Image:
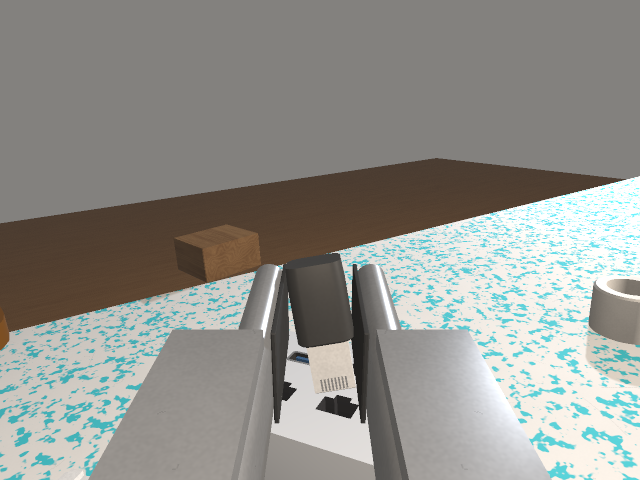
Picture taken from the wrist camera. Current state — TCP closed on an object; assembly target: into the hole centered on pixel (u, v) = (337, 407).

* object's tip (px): (335, 385)
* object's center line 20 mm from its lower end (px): (323, 319)
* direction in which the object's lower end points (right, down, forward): [0.17, 0.97, 0.16]
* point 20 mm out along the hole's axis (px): (334, 351)
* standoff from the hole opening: 15.1 mm
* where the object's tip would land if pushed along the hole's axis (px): (337, 429)
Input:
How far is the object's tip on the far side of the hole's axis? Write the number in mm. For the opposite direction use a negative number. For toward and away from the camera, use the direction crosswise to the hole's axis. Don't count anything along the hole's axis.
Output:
-10.3
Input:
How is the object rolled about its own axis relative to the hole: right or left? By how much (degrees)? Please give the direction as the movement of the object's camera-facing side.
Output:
26.3° right
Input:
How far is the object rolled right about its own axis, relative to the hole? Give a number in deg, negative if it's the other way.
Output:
26.3
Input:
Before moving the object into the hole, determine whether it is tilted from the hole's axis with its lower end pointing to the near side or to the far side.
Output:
near side
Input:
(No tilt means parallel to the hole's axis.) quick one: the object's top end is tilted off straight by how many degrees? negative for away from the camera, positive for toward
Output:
-7.7°
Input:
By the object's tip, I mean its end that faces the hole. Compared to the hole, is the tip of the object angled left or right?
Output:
Right.
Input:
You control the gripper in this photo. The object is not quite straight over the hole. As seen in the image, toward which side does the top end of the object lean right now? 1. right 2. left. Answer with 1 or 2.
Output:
2
